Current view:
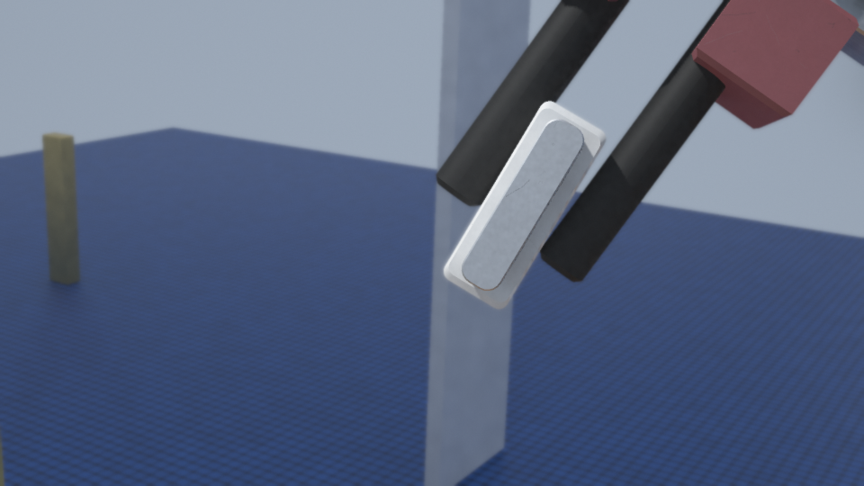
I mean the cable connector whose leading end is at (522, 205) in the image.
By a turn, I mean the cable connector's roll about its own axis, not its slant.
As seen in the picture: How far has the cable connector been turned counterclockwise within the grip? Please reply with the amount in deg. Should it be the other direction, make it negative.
+5

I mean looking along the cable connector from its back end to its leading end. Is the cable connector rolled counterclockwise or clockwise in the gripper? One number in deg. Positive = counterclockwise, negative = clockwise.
-5

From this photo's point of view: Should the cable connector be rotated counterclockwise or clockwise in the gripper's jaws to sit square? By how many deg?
5° clockwise
